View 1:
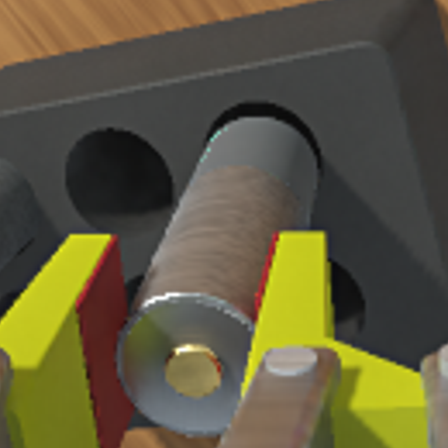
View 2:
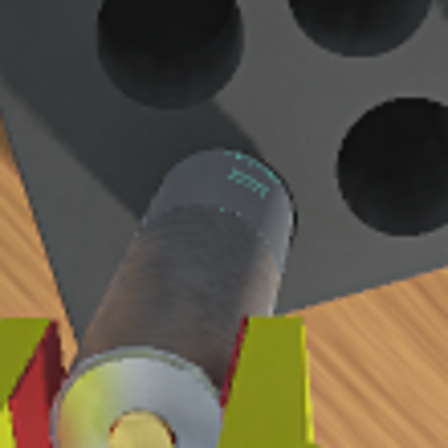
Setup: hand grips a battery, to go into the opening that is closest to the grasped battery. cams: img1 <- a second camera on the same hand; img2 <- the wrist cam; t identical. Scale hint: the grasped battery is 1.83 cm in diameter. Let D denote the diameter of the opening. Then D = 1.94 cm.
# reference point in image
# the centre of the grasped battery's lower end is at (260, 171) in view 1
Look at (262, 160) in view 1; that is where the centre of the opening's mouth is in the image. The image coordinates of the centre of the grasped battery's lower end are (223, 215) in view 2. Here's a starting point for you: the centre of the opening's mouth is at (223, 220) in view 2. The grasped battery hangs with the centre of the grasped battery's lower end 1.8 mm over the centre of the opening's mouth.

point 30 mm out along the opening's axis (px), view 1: (203, 235)
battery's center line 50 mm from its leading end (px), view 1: (213, 310)
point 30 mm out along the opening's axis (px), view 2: (235, 299)
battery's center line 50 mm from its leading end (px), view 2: (166, 372)
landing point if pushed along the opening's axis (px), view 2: (223, 211)
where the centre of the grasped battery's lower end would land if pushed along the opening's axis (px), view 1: (263, 167)
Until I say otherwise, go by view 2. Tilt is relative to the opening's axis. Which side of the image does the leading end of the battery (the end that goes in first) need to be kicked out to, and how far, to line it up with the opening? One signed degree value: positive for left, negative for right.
9°
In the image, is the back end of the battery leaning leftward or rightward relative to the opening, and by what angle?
Leftward, 9°
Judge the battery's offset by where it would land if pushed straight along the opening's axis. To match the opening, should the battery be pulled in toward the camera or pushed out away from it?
Pushed out
